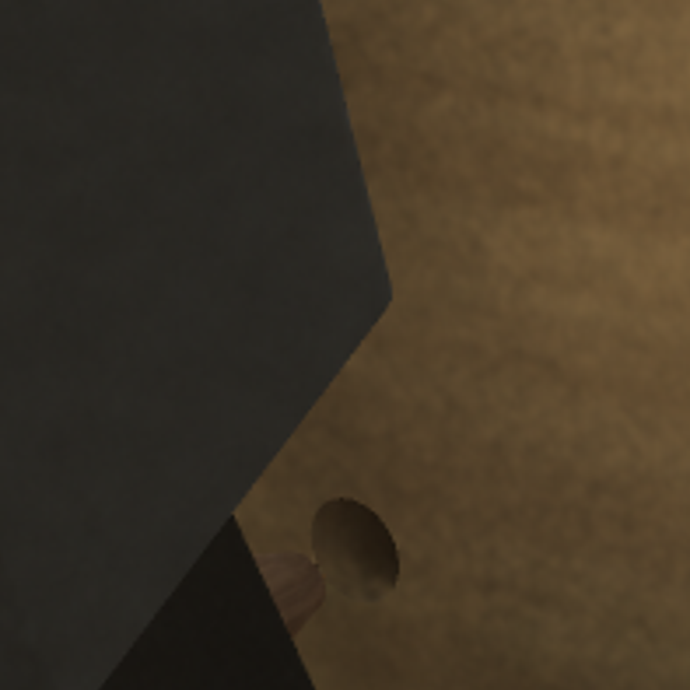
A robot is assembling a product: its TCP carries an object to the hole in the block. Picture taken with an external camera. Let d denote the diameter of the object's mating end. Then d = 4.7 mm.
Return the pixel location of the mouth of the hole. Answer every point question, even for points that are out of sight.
[354, 551]
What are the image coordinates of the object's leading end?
[299, 581]
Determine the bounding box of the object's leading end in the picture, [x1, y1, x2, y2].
[274, 551, 325, 612]
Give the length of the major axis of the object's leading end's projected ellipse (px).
65
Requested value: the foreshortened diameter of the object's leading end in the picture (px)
45
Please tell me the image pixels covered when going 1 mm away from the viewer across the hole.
13.9
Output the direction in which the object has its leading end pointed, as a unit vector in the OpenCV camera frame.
[0.51, -0.41, 0.76]
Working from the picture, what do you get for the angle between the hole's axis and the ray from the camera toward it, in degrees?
45
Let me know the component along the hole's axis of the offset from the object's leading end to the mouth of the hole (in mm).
4.4
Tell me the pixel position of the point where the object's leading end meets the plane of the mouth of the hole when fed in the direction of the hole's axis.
[355, 552]
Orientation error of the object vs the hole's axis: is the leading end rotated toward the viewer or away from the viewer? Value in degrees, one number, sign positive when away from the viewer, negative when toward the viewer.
0
